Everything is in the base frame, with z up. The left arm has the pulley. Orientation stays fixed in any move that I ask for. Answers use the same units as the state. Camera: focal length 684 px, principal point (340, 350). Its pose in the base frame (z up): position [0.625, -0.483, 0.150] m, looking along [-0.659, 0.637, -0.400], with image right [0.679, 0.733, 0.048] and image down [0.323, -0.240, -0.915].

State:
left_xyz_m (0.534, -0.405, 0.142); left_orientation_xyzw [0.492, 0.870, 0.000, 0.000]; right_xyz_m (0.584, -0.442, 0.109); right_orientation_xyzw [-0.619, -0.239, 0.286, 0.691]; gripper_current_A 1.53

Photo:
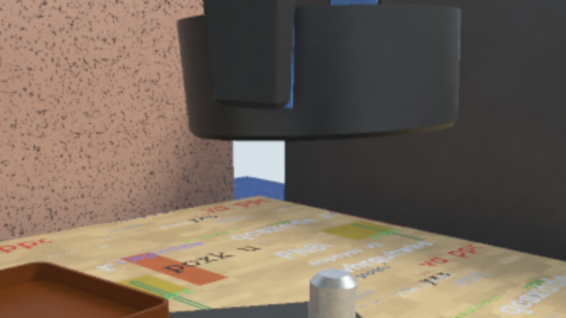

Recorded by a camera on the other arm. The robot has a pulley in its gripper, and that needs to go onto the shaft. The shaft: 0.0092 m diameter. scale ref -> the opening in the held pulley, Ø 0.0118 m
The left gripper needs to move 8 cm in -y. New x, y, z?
(0.534, -0.485, 0.142)
